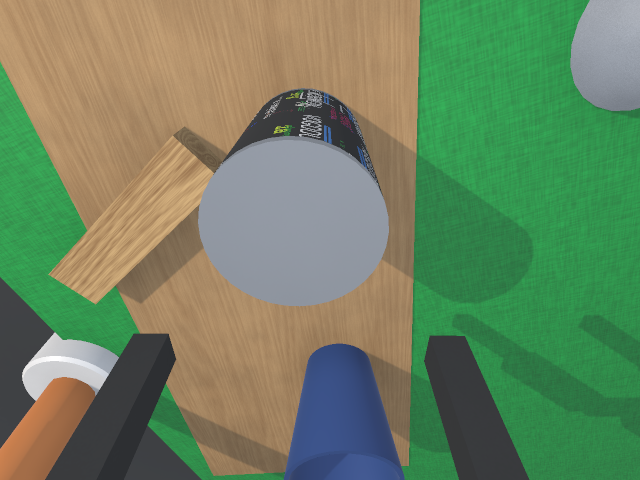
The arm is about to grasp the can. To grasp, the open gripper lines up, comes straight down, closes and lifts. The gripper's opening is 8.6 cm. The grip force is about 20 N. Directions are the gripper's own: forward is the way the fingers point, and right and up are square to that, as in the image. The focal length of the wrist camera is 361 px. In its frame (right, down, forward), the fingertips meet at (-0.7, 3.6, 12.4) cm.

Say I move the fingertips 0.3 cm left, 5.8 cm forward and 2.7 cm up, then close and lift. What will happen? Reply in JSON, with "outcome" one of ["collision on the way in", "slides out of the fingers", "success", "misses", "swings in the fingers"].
{"outcome": "success"}

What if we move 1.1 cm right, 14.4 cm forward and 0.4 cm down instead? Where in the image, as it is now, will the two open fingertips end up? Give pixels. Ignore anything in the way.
(265, 188) and (390, 188)

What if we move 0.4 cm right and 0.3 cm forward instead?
(187, 336) and (433, 338)
